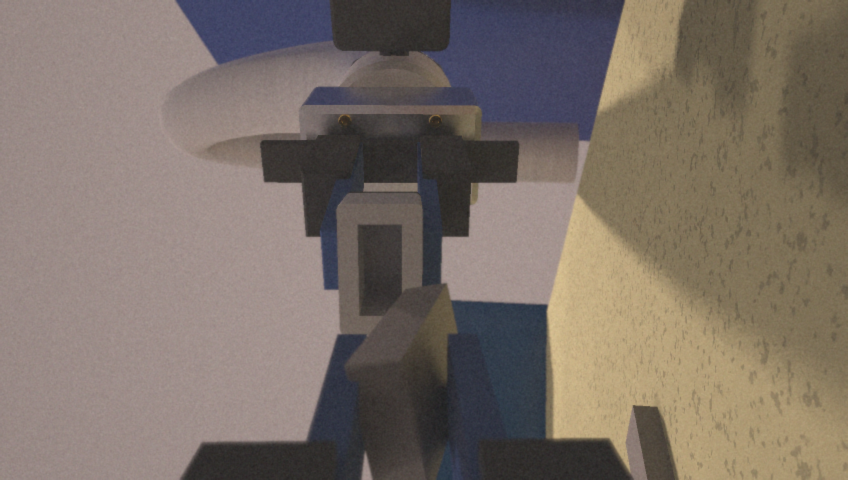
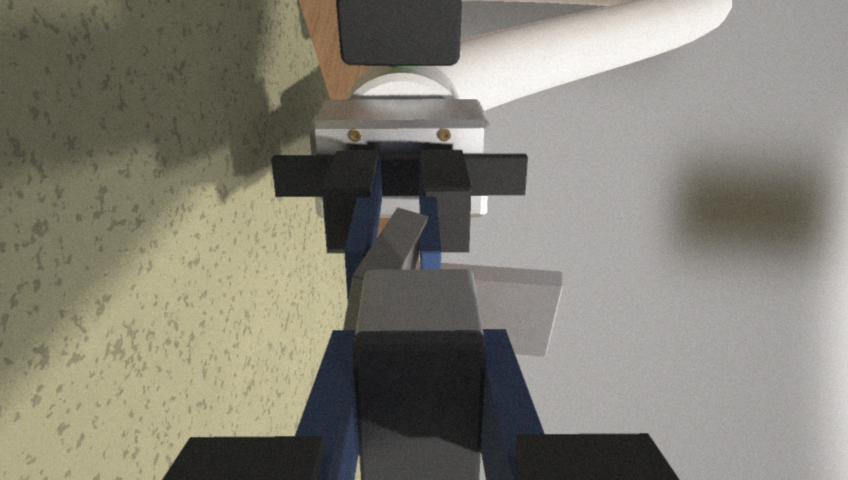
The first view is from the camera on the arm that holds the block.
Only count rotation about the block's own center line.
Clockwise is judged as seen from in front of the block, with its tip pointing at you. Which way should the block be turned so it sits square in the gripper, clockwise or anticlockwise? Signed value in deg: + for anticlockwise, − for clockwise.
12
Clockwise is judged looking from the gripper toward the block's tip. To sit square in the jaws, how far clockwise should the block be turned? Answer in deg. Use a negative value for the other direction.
12
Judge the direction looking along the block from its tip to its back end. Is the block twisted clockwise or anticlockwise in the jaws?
clockwise
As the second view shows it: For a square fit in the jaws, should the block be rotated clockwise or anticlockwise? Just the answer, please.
anticlockwise
